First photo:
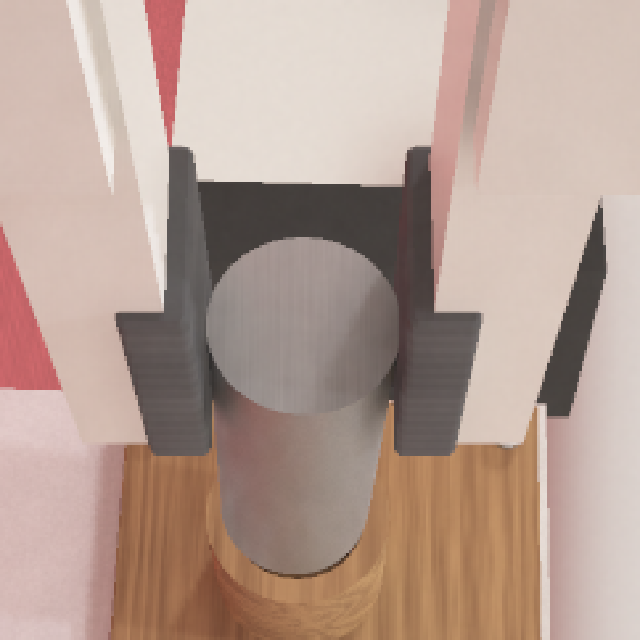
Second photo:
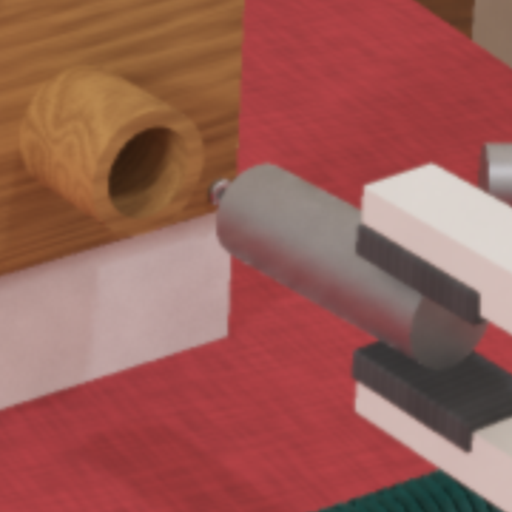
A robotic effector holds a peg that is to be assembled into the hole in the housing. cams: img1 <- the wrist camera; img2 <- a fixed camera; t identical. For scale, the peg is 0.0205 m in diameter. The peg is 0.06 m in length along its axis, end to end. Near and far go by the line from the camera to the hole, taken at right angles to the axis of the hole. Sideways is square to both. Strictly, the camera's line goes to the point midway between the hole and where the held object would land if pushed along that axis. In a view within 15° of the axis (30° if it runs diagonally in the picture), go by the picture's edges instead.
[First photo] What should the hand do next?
Move the peg 8 mm away from the camera. Then push it straight in.
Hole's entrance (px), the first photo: (297, 515)
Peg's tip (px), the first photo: (294, 503)
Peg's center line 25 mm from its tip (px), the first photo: (298, 440)
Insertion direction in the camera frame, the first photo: [0.00, 0.35, 0.94]
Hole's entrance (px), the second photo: (148, 172)
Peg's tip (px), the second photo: (255, 211)
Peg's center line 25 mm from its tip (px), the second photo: (334, 254)
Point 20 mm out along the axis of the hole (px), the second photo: (205, 208)
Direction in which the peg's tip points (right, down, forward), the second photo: [-0.52, -0.34, 0.78]
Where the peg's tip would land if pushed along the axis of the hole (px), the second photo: (177, 163)
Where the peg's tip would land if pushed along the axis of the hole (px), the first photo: (297, 561)
